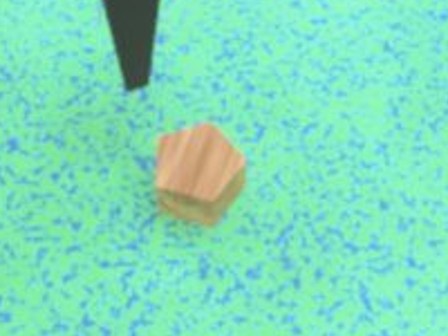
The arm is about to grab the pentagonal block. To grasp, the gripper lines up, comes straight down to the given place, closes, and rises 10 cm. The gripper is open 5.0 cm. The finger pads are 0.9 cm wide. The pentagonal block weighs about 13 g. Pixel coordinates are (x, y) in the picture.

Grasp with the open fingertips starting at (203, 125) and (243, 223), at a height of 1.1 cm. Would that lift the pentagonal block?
Yes.
